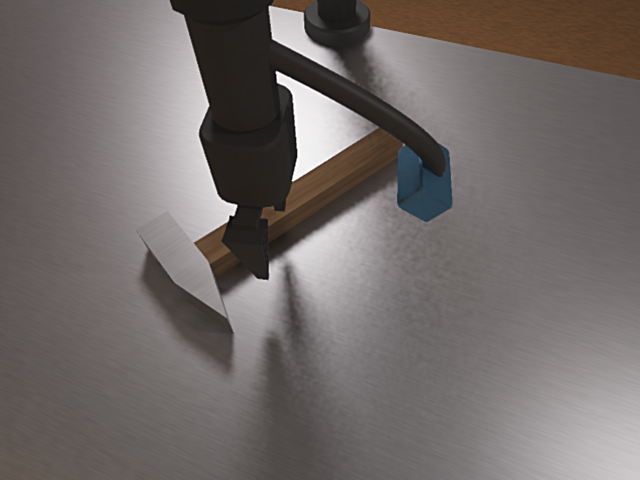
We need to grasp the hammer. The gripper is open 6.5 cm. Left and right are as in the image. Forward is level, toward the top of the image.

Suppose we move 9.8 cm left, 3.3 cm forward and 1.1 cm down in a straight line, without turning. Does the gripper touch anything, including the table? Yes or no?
Yes
